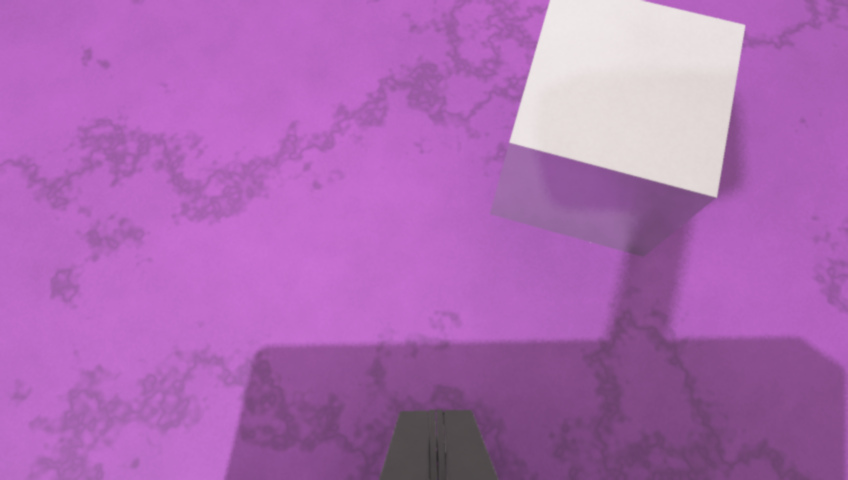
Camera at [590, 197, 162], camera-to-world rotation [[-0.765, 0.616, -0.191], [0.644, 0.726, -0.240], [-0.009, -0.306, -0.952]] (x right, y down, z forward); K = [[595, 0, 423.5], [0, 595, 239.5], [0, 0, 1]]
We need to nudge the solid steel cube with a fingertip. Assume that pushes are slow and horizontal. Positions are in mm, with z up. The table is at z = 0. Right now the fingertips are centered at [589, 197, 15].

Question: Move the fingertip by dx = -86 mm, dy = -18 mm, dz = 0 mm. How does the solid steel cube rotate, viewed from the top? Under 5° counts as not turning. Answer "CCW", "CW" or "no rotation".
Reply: CCW
